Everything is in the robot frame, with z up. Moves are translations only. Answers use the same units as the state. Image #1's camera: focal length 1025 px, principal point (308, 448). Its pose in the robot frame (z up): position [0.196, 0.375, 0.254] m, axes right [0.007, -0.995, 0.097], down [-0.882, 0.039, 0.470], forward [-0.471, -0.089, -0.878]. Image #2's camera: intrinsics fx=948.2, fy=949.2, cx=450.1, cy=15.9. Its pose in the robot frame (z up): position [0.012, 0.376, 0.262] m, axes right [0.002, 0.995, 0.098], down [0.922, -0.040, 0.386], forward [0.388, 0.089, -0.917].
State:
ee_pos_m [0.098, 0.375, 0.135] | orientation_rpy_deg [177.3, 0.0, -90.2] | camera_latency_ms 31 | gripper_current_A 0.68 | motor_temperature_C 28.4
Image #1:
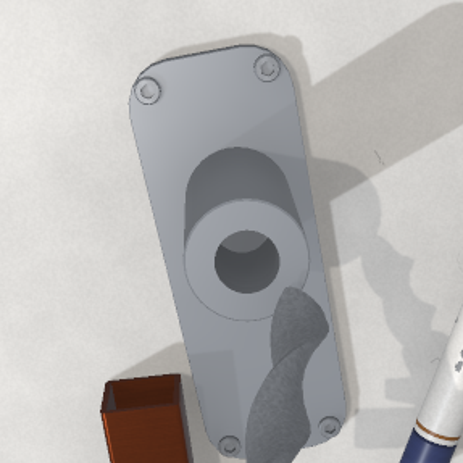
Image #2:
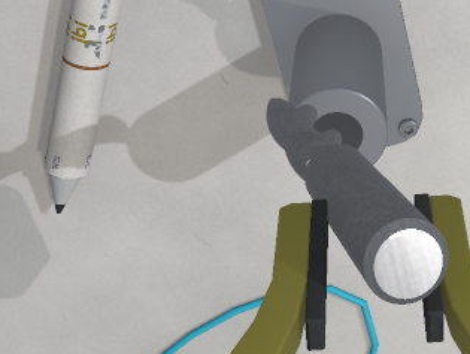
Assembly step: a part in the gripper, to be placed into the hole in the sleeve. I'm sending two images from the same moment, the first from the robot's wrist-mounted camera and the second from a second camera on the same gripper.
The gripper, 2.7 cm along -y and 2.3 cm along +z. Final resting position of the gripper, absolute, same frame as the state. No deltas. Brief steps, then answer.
Now at [0.098, 0.375, 0.135]
Move by [0.000, -0.027, 0.023]
x: 0.098 + 0.000 = 0.098
y: 0.375 - 0.027 = 0.348
z: 0.135 + 0.023 = 0.158
Answer: [0.098, 0.348, 0.158]
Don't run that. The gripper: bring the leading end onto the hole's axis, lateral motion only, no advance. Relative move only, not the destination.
[0.008, 0.011, 0.000]
